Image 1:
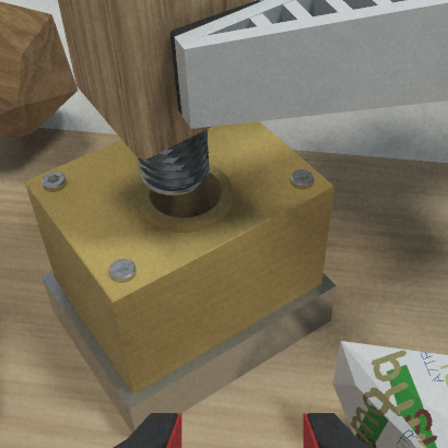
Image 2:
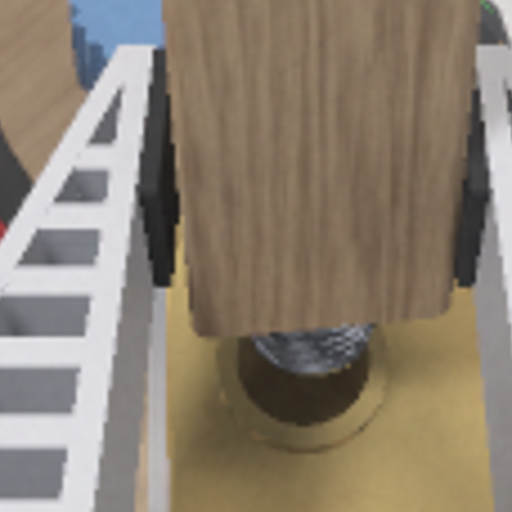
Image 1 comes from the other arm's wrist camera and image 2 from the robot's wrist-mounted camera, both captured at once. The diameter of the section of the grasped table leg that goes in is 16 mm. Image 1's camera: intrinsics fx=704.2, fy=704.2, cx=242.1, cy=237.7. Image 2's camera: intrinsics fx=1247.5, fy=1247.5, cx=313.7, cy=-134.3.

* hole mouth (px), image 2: (303,356)
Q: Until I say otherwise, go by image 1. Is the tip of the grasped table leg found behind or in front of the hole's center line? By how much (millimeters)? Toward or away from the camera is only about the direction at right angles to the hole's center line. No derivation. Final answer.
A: in front, 0.4 mm
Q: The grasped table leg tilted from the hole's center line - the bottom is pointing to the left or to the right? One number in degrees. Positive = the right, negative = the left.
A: 1
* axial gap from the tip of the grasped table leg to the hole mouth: 7.3 mm
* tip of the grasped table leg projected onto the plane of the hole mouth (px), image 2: (306,341)
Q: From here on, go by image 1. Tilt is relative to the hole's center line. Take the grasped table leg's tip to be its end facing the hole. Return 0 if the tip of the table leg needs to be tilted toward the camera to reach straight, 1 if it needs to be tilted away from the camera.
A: 0
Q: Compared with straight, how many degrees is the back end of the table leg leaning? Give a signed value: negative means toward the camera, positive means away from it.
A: -6°
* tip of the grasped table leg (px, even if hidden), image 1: (174,170)
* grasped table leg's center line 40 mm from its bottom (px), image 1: (156,18)
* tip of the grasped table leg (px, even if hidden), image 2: (311,315)
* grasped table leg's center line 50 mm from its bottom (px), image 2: (310,54)
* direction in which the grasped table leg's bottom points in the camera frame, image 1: [0.00, 0.59, 0.80]
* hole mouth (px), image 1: (185,191)
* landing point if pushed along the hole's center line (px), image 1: (177,193)
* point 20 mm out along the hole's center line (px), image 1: (179,122)
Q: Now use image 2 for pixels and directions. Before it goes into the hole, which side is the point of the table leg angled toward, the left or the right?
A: It's angled toward the right.
